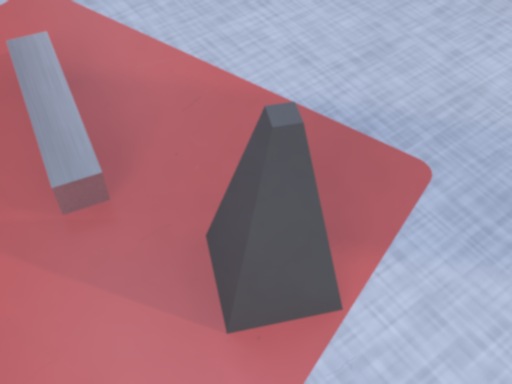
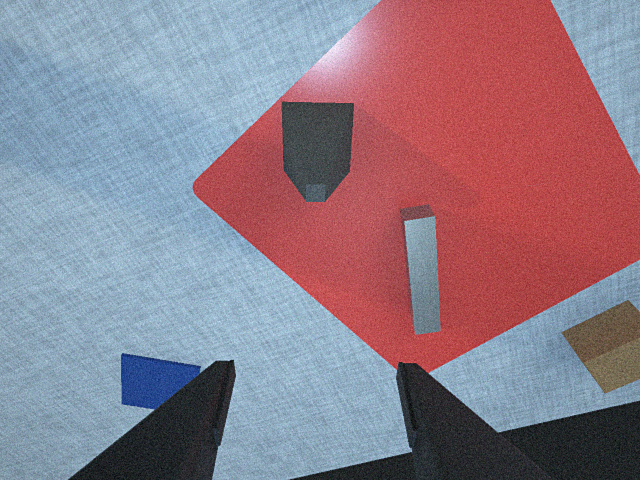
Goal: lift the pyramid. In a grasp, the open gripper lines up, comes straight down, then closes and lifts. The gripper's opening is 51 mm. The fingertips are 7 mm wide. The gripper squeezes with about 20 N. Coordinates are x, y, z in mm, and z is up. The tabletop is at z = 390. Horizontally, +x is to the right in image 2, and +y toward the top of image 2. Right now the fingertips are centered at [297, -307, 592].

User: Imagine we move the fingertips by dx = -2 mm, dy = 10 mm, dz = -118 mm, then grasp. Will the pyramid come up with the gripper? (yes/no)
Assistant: yes
